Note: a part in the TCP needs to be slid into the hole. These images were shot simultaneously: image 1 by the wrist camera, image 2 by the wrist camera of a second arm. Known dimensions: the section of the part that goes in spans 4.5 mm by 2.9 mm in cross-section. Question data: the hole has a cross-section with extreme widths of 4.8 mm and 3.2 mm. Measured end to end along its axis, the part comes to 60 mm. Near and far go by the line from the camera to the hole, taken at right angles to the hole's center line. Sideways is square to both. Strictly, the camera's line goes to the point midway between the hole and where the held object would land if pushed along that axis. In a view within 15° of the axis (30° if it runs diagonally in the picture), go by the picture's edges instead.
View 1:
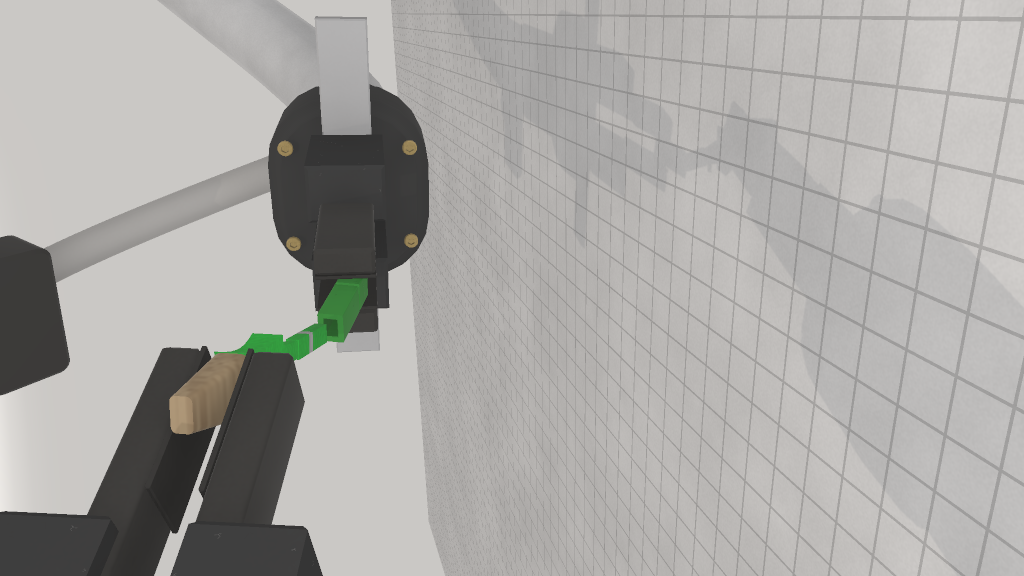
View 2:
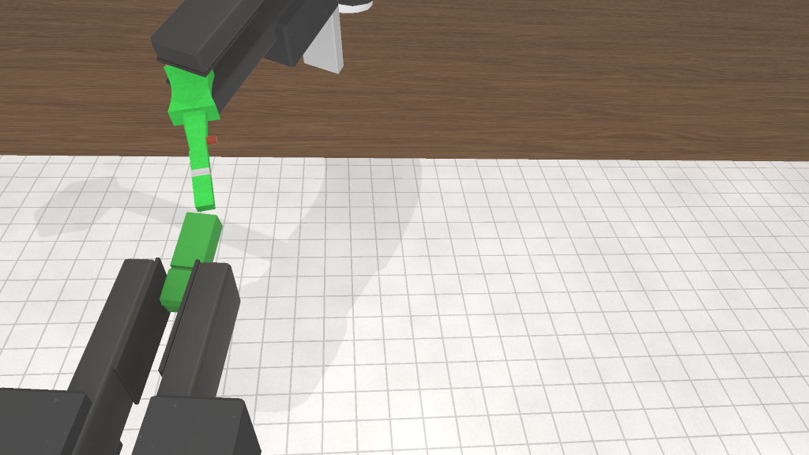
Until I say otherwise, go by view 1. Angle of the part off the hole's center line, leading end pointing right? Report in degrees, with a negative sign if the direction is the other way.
12

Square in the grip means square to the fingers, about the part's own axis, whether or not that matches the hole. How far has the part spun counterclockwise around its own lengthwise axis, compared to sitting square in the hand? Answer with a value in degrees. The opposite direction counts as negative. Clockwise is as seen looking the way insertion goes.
2

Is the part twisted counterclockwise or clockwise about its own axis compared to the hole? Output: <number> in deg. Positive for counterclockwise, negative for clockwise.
4

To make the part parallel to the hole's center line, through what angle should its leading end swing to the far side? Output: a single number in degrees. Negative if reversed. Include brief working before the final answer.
Leading end at [321, 332]
50 mm back along its center line: [212, 396]
If it were straight, that would be at [237, 481]
The difference has a component of 52.9 px to the near side
At about 4.08 px/mm, that's 52.9 / 4.08 = 13.0 mm
Its rear end leans asin(13.0 / 50) = 15° that way, so its leading end points to the far side
Answer: -15

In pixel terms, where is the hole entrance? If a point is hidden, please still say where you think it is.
[330, 328]

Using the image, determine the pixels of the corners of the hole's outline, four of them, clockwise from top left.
[323, 319], [336, 320], [338, 337], [324, 335]

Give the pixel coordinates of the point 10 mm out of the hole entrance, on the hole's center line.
[318, 351]

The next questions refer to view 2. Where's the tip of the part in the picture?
[205, 208]

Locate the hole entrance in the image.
[204, 219]

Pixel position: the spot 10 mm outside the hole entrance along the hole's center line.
[214, 185]

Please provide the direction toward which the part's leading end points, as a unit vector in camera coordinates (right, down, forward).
[0.23, 0.89, -0.39]

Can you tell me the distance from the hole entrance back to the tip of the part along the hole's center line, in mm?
2.3 mm

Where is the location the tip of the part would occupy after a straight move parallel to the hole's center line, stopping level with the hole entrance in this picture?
[203, 216]

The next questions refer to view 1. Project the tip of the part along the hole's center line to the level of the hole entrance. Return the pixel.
[324, 327]
